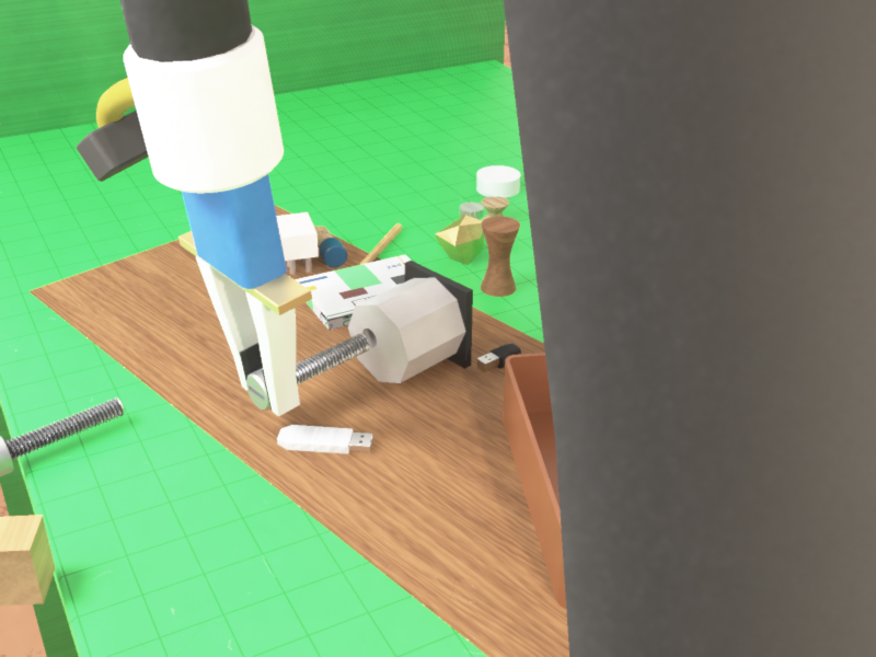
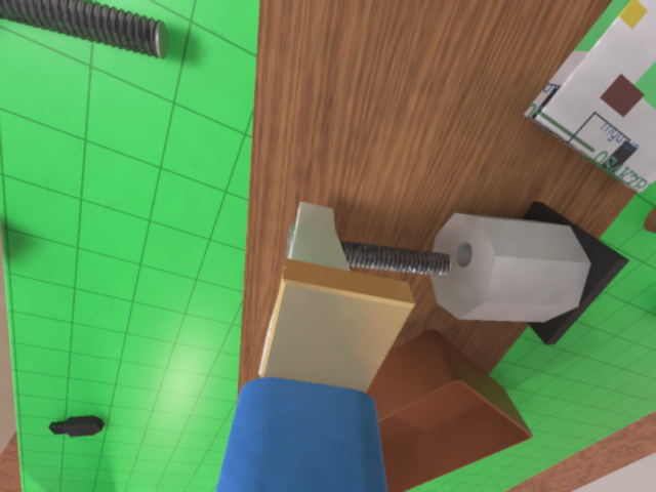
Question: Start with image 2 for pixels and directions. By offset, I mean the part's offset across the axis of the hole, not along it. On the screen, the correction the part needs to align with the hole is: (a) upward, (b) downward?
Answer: (a) upward
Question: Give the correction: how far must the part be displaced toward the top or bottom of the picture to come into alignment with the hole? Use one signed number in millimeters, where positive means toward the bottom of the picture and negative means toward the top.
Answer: -6.2 mm
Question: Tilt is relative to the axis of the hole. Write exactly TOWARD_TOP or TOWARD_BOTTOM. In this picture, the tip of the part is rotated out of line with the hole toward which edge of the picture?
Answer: TOWARD_BOTTOM
